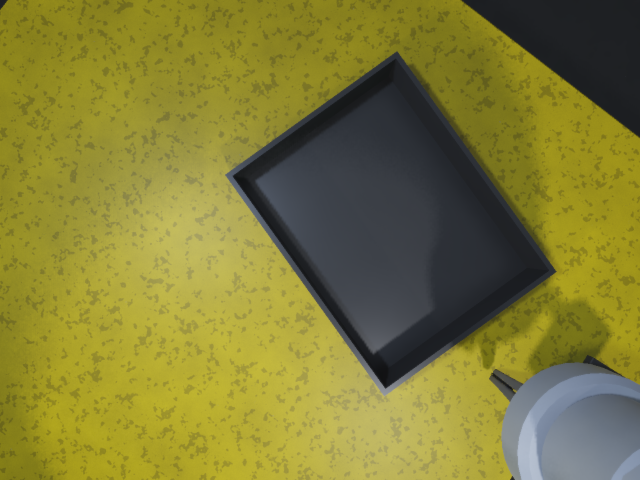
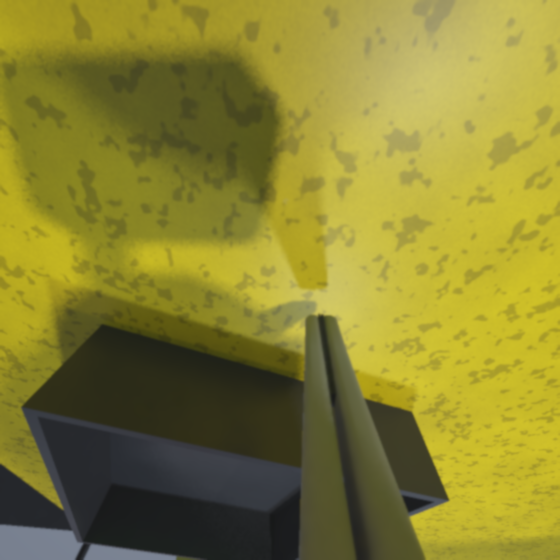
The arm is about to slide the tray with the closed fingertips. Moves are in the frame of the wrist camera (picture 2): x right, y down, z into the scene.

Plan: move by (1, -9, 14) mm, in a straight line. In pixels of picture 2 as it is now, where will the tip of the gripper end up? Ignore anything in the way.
(316, 291)

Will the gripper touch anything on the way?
Yes
